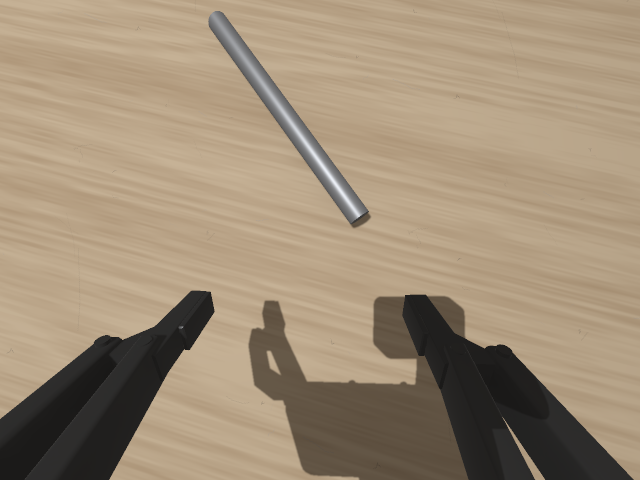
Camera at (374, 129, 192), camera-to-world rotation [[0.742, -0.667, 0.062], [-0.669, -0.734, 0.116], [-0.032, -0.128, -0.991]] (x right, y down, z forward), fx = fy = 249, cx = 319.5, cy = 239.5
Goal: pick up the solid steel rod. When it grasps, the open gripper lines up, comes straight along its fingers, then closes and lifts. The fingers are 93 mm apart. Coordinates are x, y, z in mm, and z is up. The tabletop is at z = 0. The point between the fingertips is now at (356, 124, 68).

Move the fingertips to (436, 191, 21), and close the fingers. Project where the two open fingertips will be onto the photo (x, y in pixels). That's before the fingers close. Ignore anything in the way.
(269, 149) and (397, 149)

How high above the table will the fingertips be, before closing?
21 mm

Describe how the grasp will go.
The fingers miss it, and close on air.

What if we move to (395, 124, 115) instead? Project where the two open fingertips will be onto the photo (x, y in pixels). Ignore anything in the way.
(240, 234) and (543, 237)

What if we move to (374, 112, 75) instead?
(252, 297) and (455, 301)
